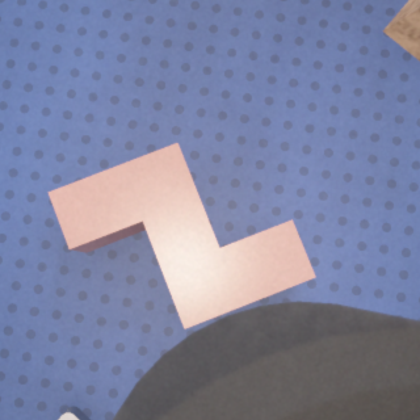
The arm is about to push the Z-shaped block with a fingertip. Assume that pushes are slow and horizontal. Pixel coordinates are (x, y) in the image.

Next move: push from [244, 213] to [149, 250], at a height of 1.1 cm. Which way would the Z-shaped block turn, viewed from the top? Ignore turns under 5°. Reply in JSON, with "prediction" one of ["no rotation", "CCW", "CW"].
{"prediction": "no rotation"}
